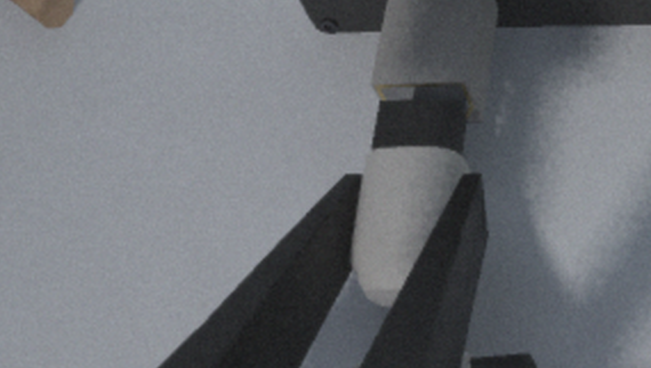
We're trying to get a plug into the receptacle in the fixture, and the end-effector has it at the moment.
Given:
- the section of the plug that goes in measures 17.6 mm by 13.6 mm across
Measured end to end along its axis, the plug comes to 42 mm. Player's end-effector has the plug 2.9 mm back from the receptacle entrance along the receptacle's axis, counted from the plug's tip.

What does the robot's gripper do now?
It's lined up and straight, so guide it straight in.
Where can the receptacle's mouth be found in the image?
(428,103)
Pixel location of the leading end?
(426,115)
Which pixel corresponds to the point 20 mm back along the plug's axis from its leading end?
(414,199)
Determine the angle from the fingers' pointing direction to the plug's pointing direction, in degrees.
37.7
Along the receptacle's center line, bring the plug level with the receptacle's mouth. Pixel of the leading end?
(428,103)
